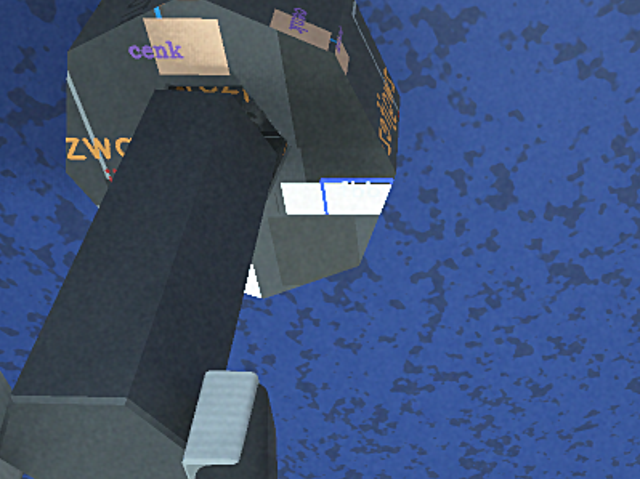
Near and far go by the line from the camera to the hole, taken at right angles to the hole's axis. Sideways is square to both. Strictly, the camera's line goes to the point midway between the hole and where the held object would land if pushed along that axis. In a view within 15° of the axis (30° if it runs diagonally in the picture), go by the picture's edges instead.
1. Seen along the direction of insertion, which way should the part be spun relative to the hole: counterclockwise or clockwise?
It should be spun counterclockwise.

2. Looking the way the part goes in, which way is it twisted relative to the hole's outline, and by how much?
Clockwise, 3°

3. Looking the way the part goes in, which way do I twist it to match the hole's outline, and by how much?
Counterclockwise, 3°

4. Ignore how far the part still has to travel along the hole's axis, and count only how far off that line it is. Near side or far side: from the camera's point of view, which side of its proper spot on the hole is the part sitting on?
Near side

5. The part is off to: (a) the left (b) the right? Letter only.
a

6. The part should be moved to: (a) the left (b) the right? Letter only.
b
